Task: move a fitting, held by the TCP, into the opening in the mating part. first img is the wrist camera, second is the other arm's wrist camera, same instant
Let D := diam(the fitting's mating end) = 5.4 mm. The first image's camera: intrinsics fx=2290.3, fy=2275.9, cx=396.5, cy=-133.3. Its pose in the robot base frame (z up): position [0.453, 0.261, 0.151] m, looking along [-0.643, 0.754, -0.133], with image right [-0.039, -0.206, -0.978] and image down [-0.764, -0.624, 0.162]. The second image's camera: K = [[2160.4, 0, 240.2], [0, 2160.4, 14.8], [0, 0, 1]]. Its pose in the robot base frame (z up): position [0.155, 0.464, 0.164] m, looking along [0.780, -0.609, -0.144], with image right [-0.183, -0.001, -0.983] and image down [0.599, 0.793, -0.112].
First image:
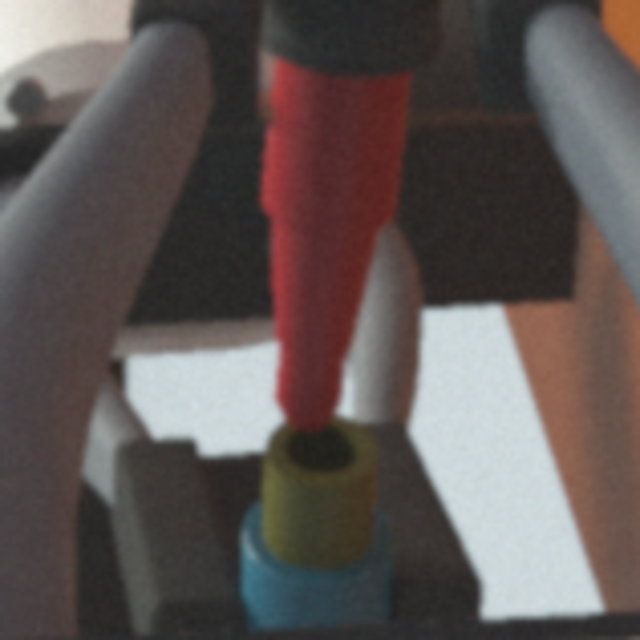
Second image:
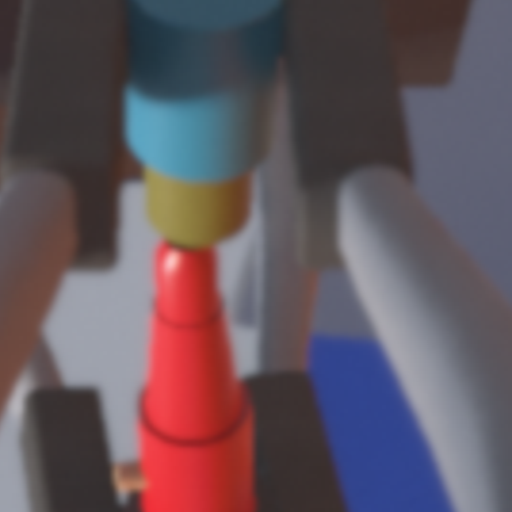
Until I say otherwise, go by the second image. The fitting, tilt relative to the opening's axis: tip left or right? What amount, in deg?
4° left

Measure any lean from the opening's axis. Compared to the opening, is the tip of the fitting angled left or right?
Left.

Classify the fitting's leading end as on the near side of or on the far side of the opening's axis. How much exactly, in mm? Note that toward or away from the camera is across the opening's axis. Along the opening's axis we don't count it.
1.7 mm to the near side

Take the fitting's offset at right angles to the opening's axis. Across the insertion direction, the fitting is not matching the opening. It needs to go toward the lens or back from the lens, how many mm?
Back from the lens, 1.7 mm.

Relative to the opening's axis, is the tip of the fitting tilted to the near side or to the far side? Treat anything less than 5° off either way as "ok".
ok

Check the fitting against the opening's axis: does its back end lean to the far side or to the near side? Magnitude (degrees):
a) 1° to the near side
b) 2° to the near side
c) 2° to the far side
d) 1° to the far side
b
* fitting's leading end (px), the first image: (306, 417)
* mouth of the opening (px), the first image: (322, 448)
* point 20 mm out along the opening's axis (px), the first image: (331, 236)
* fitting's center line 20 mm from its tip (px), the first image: (329, 199)
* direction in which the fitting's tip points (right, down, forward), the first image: [-0.10, 0.92, 0.39]
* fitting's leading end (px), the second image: (185, 238)
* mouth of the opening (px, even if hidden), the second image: (198, 208)
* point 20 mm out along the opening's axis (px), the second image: (192, 371)
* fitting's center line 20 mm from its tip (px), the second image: (193, 405)
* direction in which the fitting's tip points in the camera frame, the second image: [-0.02, -0.79, -0.61]
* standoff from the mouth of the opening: 1.8 mm
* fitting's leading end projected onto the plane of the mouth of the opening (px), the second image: (186, 222)
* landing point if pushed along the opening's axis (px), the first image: (305, 436)

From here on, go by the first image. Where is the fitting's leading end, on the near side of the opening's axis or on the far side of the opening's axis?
far side

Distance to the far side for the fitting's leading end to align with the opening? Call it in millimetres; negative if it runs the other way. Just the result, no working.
-1.4

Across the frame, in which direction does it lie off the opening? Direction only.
left

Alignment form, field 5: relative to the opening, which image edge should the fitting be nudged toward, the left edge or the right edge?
Right edge
